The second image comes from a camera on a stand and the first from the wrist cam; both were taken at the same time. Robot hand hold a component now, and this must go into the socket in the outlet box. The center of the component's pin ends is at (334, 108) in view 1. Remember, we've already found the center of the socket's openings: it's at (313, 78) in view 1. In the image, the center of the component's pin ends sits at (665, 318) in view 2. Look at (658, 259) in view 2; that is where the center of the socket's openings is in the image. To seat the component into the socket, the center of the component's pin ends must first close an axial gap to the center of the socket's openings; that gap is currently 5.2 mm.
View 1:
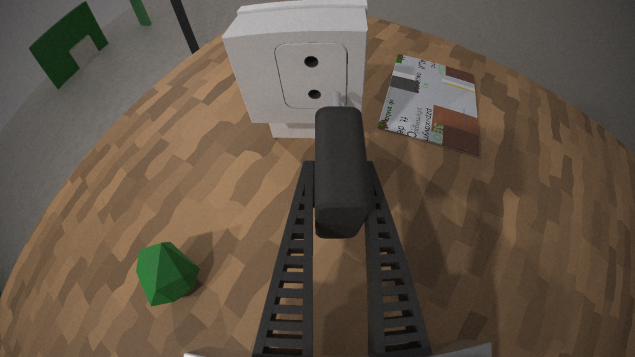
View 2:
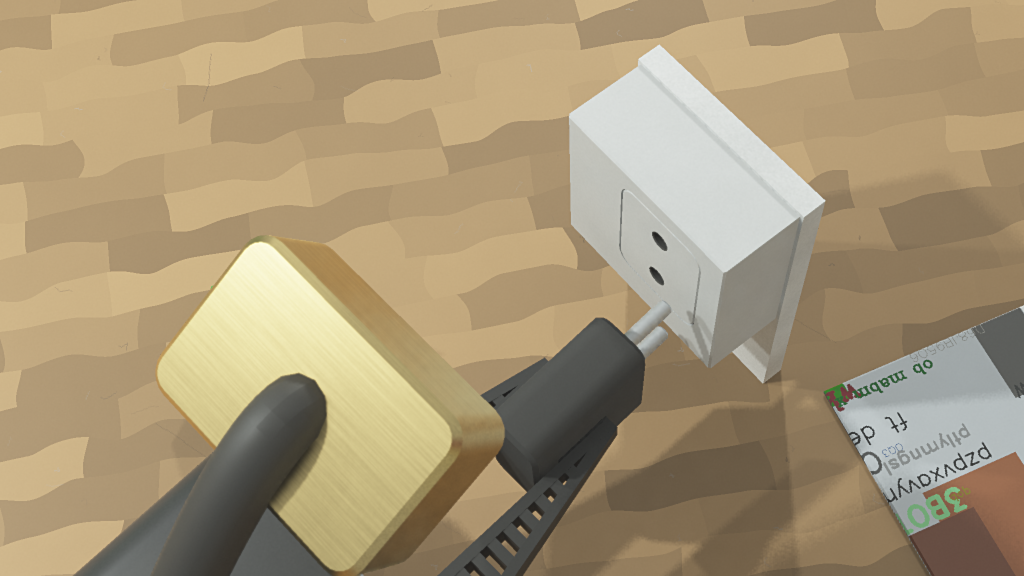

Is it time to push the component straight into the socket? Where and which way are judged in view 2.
Not yet. Swing the component's tail end 6 degrees up in the image, pivoting on its tip. Roll it 4 degrees counterclockwise, as seen from its tail end. Shift the component 14 mm up in the image and 9 mm towards the camera. Then guide it straight in.

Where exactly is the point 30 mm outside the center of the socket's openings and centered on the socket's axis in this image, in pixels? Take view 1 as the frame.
(304, 127)

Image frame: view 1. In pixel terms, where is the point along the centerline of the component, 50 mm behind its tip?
(339, 208)

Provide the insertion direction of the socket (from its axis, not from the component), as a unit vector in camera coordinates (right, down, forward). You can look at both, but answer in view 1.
[0.09, -0.86, 0.51]

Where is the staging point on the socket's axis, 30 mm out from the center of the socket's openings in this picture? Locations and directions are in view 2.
(570, 323)

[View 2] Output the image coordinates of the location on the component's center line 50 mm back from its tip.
(531, 444)

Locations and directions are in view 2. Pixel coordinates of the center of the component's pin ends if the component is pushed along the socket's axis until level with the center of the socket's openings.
(679, 307)

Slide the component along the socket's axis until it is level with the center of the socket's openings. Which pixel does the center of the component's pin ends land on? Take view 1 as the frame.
(335, 100)
